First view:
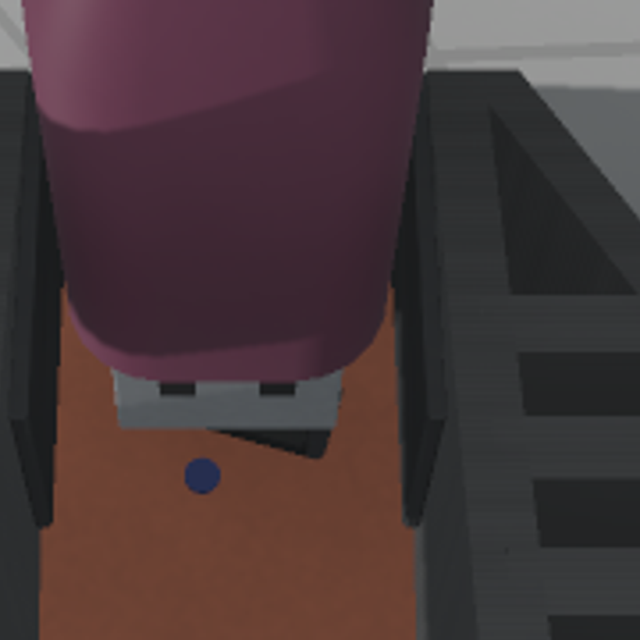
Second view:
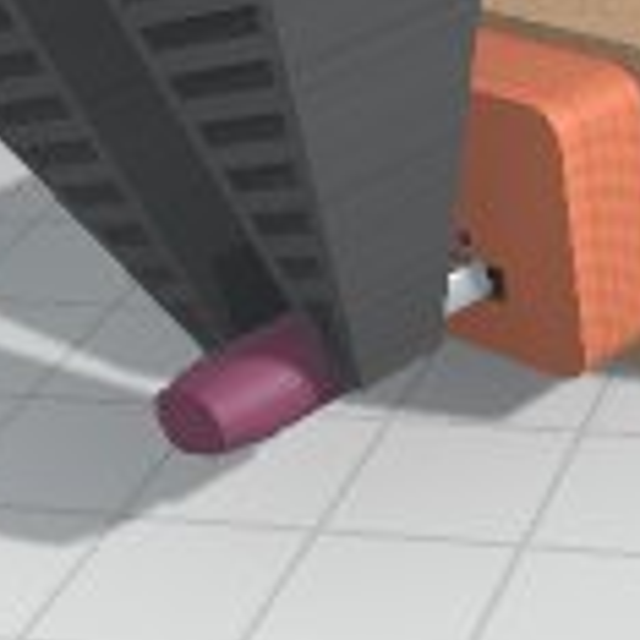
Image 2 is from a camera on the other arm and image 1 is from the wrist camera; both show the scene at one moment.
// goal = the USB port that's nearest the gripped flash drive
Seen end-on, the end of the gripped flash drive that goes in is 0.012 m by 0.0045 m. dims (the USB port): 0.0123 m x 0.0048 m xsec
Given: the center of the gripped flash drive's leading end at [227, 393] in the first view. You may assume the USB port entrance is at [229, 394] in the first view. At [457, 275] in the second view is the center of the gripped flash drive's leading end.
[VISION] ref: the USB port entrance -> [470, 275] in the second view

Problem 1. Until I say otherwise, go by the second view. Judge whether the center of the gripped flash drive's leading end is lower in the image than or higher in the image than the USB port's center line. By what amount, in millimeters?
1 mm higher

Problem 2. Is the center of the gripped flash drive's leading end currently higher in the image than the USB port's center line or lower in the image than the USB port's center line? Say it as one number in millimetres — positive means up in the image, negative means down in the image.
+1

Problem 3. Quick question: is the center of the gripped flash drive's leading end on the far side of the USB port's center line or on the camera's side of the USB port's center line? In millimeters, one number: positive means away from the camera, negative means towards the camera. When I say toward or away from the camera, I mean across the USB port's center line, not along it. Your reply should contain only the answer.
0

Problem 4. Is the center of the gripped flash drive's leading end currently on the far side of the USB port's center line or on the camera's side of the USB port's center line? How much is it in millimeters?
0 mm

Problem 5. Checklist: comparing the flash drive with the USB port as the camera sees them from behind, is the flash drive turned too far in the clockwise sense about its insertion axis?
No

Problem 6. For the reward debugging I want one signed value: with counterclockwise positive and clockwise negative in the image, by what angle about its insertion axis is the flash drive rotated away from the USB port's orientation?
17°

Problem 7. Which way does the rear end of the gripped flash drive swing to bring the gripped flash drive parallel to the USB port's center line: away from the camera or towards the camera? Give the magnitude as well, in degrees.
0°

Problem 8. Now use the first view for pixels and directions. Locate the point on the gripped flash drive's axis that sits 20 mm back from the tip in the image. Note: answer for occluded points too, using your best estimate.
[227, 219]

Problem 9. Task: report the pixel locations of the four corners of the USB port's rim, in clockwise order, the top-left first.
[139, 329], [345, 385], [322, 461], [112, 403]

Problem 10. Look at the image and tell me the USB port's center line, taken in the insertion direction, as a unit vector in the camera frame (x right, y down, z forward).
[0.00, 0.49, 0.87]

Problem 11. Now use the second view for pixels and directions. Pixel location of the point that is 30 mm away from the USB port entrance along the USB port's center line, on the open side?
[294, 372]

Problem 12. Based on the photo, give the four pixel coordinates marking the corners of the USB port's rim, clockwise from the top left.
[434, 246], [502, 269], [507, 304], [439, 280]

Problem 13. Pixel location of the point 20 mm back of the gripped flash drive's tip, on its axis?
[341, 339]

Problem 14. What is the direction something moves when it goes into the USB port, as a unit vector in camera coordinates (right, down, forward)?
[0.63, -0.49, 0.60]

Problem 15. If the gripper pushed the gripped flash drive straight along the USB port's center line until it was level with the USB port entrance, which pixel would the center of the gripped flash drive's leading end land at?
[469, 269]

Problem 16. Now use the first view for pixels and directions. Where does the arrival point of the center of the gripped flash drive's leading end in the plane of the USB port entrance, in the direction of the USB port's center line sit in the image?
[227, 408]

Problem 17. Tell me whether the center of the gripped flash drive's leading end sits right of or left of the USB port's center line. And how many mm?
0 mm
